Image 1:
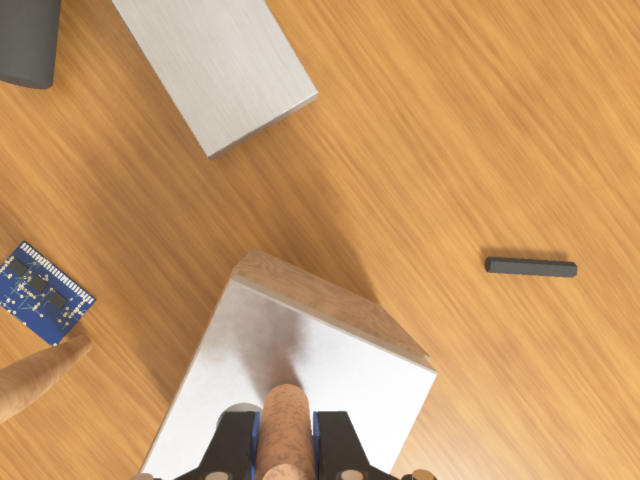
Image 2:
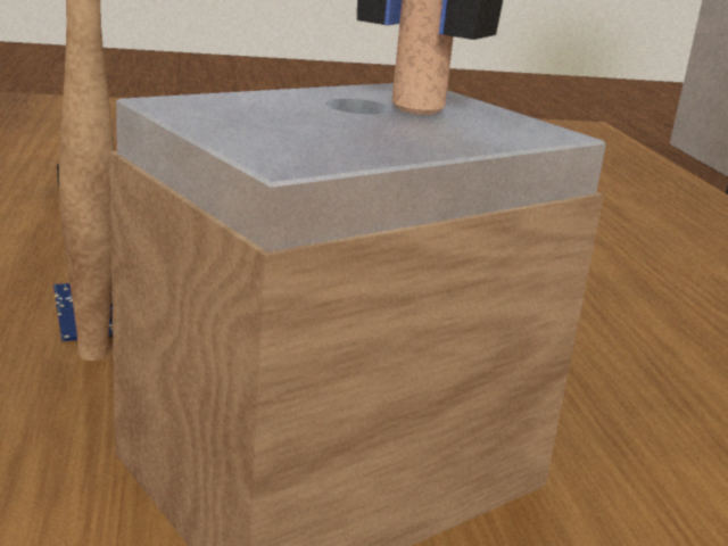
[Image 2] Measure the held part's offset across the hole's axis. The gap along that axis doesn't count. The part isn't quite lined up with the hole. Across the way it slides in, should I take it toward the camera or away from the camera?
toward

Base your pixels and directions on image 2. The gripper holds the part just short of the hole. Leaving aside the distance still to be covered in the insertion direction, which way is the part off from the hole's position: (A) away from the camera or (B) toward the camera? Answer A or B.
A

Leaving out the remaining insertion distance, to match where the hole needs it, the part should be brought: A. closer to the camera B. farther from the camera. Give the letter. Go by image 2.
A

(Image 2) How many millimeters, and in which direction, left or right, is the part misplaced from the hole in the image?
17.0 mm, right

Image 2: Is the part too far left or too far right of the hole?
right

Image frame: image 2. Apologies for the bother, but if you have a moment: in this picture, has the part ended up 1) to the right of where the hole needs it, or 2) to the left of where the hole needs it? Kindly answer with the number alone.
1
